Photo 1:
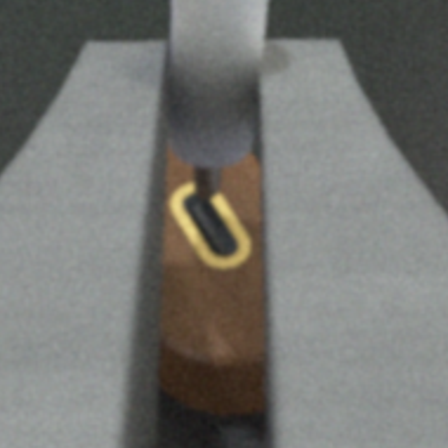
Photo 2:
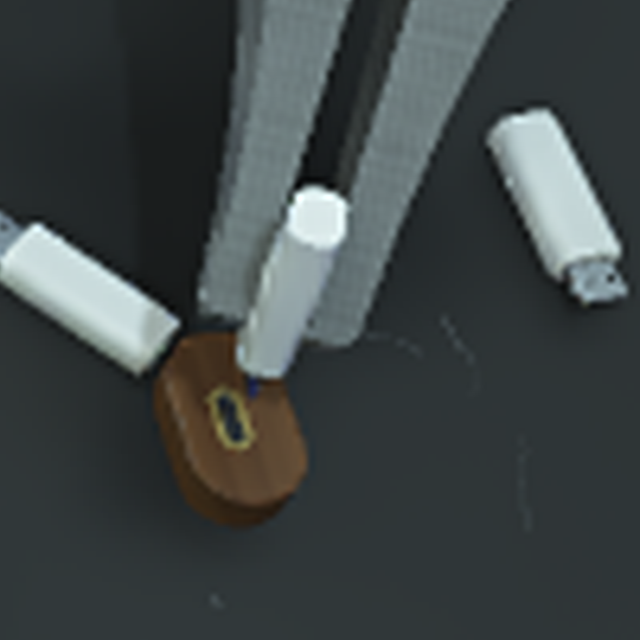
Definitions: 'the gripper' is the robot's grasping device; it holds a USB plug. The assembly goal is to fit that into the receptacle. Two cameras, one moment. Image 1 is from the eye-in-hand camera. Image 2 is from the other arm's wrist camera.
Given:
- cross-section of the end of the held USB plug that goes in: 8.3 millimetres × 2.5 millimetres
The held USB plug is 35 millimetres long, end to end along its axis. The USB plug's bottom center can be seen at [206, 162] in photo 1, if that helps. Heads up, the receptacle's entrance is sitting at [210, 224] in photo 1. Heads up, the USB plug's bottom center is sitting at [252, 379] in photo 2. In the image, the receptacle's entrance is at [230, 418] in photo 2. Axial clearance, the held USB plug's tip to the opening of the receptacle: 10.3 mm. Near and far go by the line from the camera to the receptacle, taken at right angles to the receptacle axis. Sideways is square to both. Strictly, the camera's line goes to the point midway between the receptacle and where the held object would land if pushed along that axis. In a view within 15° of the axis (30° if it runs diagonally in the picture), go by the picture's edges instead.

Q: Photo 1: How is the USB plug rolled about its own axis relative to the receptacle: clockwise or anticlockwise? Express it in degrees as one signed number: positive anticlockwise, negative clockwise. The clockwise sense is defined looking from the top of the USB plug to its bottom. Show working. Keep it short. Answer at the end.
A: Across its bottom, its midline runs from [193, 162] to [220, 163]
Matched to the receptacle, that would run from [194, 167] to [218, 157]
So it's rolled about 27° clockwise
Answer: -27
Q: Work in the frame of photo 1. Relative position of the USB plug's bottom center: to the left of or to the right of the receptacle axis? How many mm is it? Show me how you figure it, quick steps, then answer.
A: Bottom at [206, 162], receptacle at [210, 224]
Gap along the axis ≈ 10.3 mm
Pushed straight in, it lands at [208, 233]
Its miss has a component of 1.9 px to the left
Scale that way ≈ 10.43 px/mm
Offset = 1.9 / 10.43 = 0.2 mm
Answer: Left, 0.2 mm
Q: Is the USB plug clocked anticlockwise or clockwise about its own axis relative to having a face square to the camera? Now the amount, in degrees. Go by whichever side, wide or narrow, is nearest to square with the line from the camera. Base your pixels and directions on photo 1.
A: Anticlockwise, 3°
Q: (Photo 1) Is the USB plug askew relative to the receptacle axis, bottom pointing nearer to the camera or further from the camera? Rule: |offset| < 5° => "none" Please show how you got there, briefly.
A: Bottom at [206, 162]
20 mm back along its center line: [216, 32]
If it were straight, that would be at [202, 9]
The difference has a component of 21.1 px nearer to the camera
At about 8.38 px/mm, that's 21.1 / 8.38 = 2.5 mm
Its top leans asin(2.5 / 20) = 7° that way, so its bottom points further from the camera
Answer: Further
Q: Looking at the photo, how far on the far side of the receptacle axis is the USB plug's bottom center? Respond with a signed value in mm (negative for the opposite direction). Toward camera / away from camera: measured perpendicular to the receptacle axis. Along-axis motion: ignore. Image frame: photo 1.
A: -1.0
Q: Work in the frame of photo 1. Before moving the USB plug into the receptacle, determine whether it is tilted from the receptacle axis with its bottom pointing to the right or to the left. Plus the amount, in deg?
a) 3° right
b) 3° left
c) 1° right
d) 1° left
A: b
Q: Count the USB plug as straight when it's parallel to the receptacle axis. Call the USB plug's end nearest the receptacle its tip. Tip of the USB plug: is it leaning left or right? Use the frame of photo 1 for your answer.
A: Left.
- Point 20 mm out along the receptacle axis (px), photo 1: [206, 82]
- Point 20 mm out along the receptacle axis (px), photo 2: [269, 351]
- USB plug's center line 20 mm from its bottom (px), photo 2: [288, 291]
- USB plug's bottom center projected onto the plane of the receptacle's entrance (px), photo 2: [232, 413]
